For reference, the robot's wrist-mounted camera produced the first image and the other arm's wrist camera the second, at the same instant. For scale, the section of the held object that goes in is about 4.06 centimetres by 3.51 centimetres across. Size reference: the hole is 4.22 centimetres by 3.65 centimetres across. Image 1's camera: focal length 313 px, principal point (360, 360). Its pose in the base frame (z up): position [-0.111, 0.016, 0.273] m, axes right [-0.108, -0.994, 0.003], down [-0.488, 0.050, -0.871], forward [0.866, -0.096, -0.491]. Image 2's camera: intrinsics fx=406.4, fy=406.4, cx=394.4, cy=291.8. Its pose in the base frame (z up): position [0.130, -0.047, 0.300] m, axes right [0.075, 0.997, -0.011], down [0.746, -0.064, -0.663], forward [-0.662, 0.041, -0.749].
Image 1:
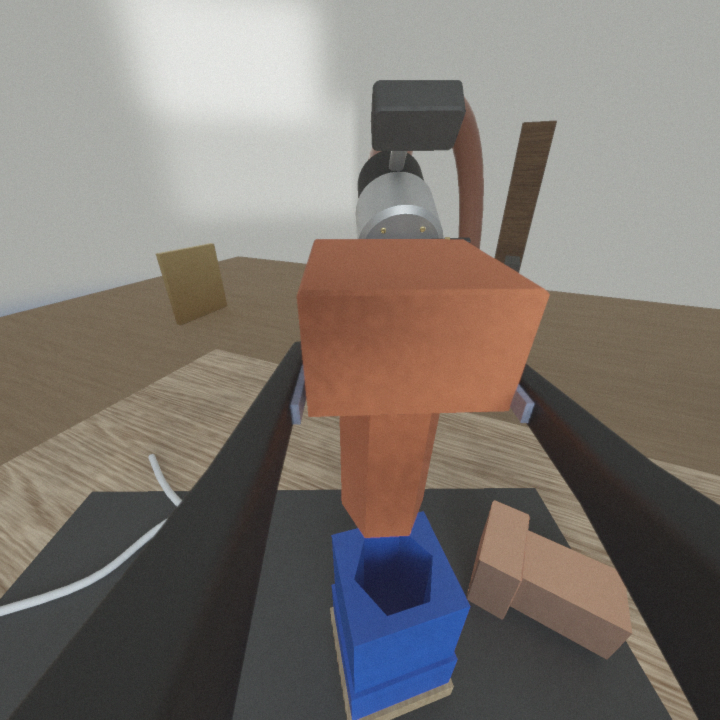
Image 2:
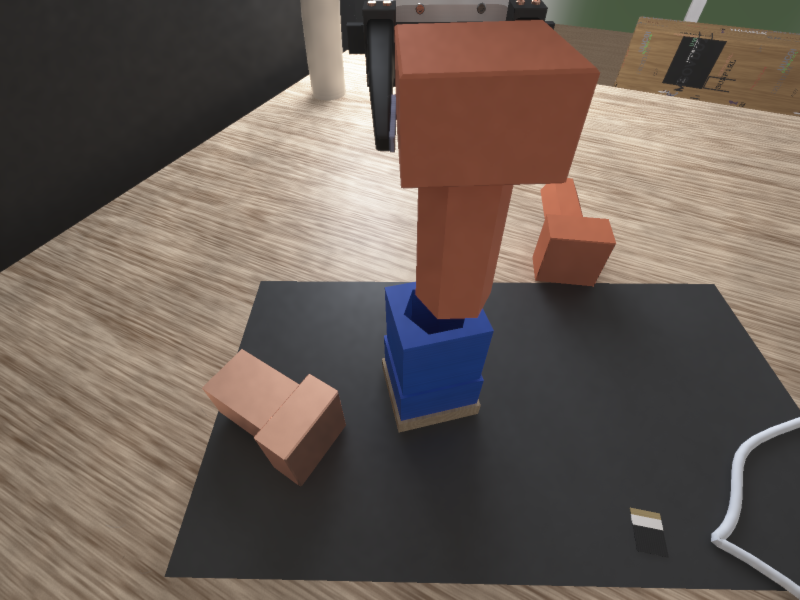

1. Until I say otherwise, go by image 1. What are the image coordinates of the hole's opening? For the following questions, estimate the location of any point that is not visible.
(394, 567)

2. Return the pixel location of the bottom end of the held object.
(382, 502)

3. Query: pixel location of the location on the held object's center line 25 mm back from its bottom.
(385, 469)

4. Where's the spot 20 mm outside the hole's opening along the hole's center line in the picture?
(397, 544)

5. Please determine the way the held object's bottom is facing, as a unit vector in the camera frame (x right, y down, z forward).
[-0.01, 0.85, 0.53]

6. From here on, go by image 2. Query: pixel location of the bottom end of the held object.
(453, 295)

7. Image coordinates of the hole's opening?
(436, 308)

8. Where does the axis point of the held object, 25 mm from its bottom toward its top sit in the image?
(457, 260)

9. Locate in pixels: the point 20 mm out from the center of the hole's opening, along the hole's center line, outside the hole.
(438, 286)

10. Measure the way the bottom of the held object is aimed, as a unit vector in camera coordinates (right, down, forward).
[0.02, 0.70, 0.72]

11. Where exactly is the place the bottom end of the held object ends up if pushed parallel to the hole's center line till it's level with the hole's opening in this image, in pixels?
(448, 327)

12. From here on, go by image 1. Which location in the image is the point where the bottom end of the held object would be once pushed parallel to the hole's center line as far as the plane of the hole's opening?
(380, 537)

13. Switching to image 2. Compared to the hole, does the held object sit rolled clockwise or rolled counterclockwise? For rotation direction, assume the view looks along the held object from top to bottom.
Clockwise

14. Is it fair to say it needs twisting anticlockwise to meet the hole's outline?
Yes

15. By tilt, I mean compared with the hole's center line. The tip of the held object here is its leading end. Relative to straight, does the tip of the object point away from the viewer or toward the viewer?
toward

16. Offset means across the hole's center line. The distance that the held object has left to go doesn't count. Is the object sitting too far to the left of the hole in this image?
No

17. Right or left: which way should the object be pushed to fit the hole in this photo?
It should be pushed to the left.

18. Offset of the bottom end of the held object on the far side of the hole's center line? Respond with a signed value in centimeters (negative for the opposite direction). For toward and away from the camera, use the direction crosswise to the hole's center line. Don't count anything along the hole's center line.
-1.41

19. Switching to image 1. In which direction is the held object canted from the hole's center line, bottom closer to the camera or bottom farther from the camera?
Farther

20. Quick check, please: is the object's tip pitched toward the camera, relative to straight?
No
